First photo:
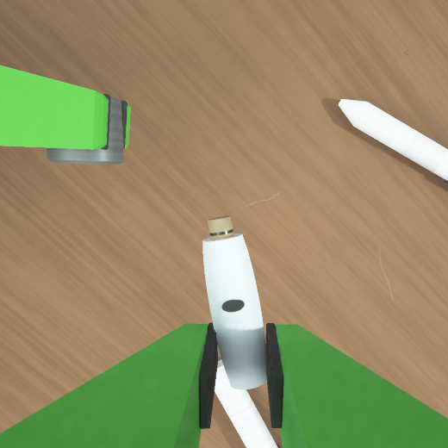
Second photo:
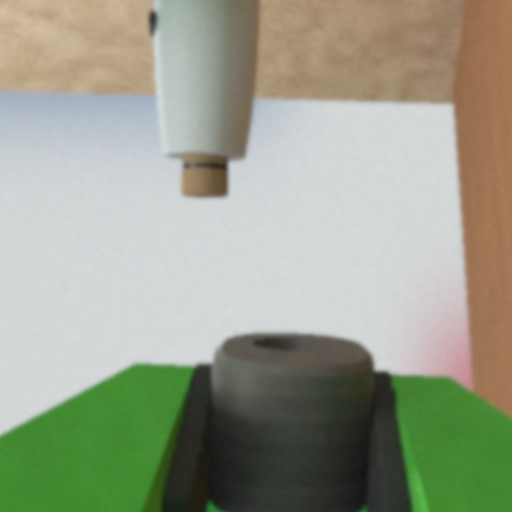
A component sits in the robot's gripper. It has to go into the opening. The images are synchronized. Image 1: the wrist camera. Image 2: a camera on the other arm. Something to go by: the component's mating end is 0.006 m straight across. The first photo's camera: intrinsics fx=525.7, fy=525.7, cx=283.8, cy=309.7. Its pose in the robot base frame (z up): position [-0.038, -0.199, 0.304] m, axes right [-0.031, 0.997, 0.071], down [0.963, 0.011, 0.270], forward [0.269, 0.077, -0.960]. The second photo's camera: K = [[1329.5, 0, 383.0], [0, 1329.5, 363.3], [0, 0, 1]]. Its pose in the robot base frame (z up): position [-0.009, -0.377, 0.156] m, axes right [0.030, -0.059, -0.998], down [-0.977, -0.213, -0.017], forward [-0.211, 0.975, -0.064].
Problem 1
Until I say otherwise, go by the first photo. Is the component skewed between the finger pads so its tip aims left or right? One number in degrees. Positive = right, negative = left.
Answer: -10.3
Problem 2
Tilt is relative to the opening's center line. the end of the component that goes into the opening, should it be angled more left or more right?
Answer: right
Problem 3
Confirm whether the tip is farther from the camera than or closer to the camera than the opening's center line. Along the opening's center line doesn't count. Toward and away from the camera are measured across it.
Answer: closer
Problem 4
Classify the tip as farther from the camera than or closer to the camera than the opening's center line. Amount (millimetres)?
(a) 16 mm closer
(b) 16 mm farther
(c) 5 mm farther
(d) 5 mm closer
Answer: a
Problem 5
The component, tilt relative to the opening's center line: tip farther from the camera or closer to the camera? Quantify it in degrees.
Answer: farther, 3.3 deg
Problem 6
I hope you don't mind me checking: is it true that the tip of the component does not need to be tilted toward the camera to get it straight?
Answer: No
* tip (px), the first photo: [218, 217]
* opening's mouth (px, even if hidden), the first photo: [93, 163]
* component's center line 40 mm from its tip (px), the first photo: [245, 362]
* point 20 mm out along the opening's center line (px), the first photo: [99, 238]
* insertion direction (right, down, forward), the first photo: [0.03, -0.95, -0.29]
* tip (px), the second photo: [204, 196]
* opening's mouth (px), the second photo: [285, 343]
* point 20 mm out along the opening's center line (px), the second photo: [293, 153]
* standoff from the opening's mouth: 12 mm
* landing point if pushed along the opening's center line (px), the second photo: [202, 289]
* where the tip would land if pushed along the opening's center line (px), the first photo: [218, 168]
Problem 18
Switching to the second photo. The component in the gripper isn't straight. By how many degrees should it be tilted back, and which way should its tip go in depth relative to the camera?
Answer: 10.4°, tip away from the camera
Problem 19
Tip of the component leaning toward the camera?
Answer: Yes
